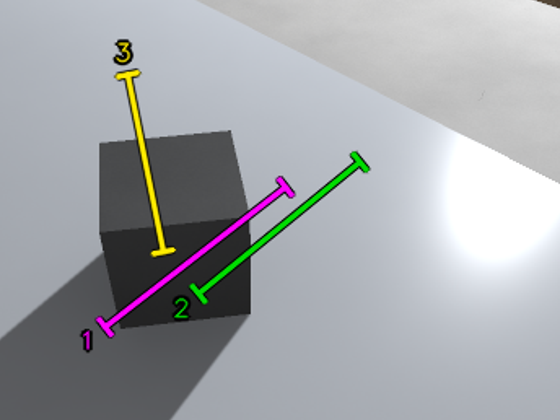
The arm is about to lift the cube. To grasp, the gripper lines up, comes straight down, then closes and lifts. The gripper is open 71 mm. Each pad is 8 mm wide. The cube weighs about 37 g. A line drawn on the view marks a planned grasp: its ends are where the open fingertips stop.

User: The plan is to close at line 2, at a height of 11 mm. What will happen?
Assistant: A finger hits the cube on the way in.
